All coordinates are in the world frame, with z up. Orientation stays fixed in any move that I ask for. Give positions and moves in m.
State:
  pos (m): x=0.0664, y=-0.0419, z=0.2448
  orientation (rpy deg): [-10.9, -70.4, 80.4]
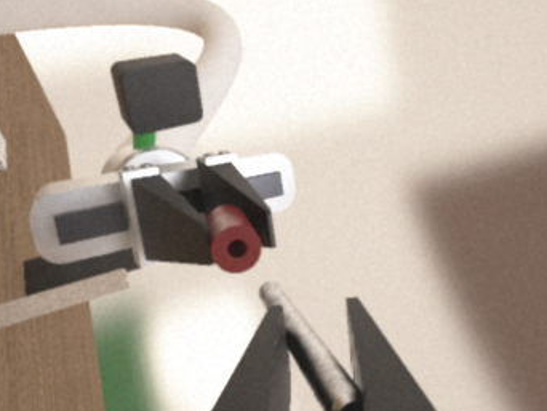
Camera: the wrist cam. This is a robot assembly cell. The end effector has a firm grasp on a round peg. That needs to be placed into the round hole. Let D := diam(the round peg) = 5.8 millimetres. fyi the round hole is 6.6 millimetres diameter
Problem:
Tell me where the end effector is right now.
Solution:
x=0.0664, y=-0.0419, z=0.2448
